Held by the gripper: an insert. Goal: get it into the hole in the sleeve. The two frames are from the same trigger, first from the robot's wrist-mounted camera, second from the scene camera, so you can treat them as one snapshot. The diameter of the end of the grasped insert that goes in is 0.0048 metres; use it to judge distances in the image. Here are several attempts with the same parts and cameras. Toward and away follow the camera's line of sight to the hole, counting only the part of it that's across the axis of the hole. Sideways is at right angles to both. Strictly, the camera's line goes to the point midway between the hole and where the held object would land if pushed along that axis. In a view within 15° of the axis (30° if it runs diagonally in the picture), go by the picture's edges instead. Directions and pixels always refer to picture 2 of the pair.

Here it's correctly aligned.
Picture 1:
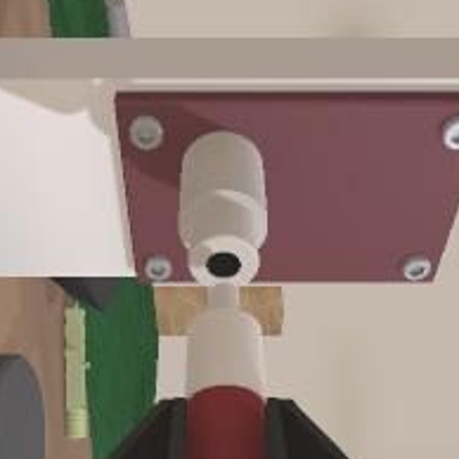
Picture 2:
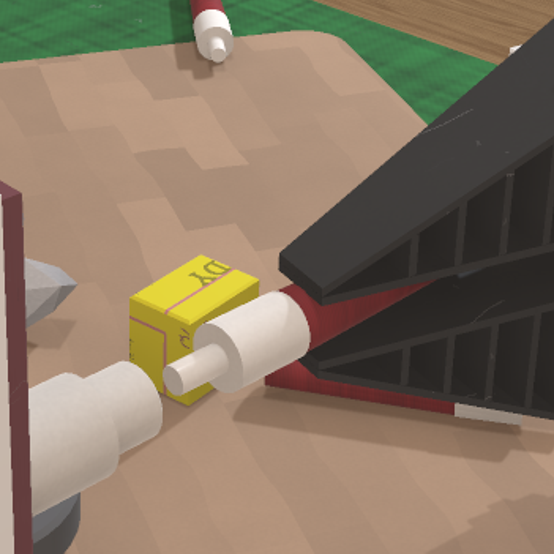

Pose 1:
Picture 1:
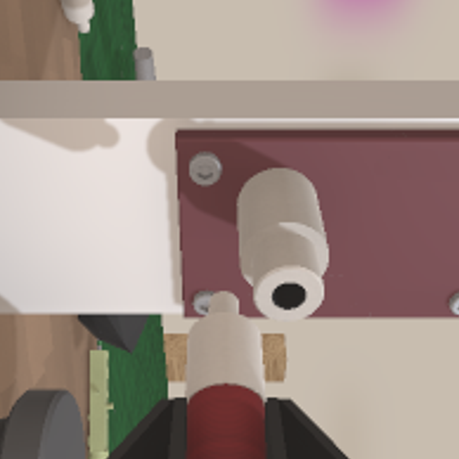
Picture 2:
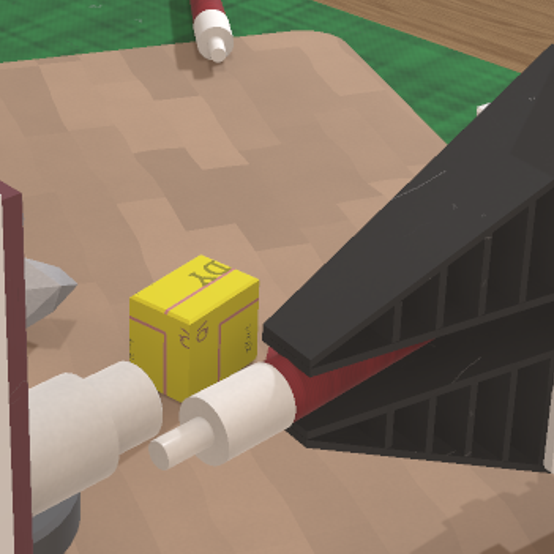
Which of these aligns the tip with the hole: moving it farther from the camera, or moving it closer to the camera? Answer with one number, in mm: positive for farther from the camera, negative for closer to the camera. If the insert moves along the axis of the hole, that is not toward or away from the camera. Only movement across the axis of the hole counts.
-6.6
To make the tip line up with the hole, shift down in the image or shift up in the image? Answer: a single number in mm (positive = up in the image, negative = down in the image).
8.7
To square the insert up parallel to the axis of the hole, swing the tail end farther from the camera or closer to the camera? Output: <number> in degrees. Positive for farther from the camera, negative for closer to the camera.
0
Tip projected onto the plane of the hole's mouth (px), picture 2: [142, 463]
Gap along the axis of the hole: 3.0 mm

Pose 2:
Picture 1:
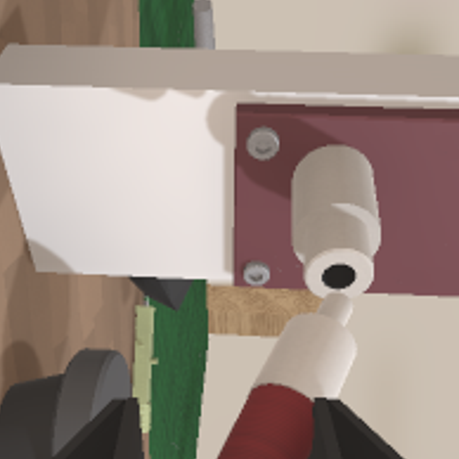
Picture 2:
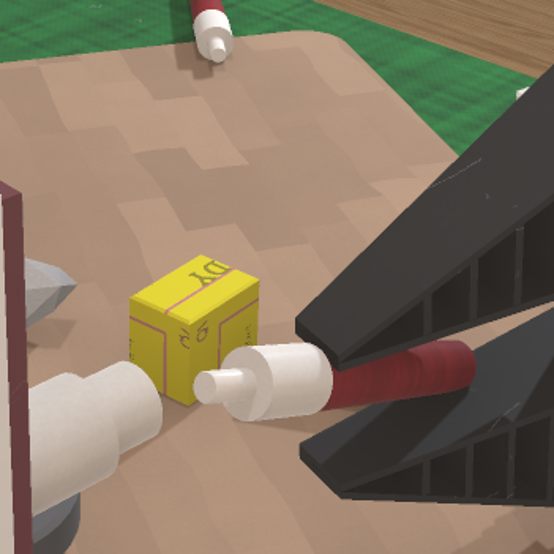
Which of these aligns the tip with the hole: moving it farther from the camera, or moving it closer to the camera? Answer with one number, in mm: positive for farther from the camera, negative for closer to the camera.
1.8
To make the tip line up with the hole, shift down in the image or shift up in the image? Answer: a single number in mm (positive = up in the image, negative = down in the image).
3.0
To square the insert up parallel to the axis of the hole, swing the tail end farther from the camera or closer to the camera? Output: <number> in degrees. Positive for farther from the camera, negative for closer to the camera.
-14
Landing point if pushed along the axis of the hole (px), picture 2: [152, 414]
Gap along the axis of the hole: 10.0 mm
